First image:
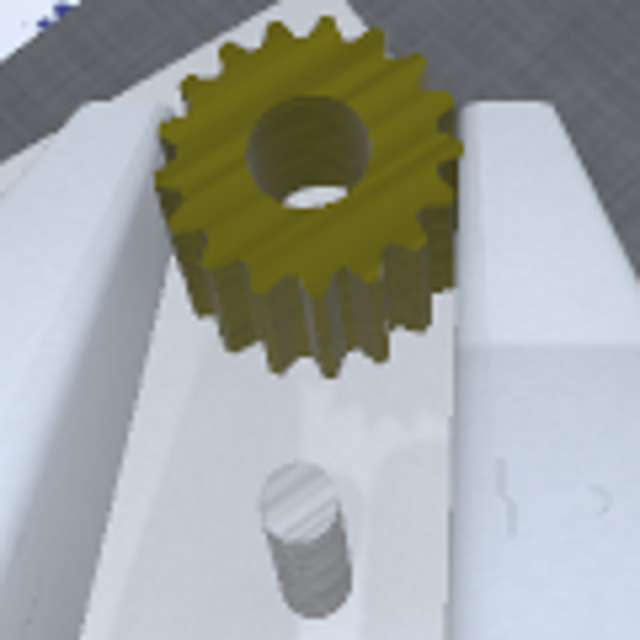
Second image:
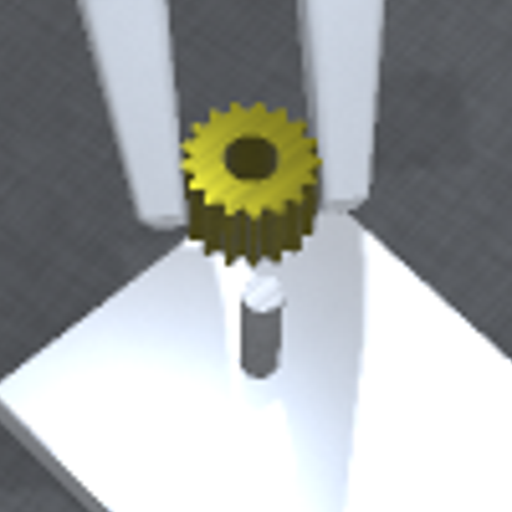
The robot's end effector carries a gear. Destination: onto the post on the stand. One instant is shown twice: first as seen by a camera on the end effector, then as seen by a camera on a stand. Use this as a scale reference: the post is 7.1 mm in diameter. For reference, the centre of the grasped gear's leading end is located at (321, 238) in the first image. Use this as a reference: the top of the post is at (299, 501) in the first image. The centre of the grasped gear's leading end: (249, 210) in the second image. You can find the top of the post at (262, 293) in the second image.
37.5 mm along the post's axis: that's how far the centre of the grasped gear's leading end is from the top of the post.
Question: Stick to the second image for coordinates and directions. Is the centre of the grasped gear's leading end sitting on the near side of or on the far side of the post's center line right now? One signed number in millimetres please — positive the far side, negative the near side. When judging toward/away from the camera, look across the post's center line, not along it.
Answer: -7.7
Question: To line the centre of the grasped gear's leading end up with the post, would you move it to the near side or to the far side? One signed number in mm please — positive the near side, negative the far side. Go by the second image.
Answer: -7.7
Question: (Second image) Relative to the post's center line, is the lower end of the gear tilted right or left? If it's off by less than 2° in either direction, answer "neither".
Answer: neither
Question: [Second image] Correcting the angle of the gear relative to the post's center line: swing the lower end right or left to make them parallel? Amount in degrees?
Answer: 0.2° left
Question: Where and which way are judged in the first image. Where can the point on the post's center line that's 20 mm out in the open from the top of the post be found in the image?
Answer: (280, 417)
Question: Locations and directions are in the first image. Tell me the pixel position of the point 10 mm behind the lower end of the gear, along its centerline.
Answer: (312, 178)
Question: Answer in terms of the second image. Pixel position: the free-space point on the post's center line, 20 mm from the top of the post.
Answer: (266, 229)
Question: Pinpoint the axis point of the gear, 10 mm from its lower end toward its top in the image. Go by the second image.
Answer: (250, 174)
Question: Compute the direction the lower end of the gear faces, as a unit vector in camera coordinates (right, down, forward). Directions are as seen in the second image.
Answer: [-0.05, 0.51, 0.86]
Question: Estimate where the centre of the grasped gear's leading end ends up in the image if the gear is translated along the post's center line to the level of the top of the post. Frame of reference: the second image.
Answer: (244, 331)
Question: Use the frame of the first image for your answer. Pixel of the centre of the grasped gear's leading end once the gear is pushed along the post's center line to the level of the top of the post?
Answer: (349, 422)
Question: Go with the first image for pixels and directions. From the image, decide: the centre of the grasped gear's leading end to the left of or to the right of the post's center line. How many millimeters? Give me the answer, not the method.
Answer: 5.6 mm right
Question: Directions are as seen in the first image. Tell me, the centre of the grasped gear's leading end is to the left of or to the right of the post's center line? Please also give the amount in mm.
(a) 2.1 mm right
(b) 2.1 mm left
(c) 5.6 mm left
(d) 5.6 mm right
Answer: d
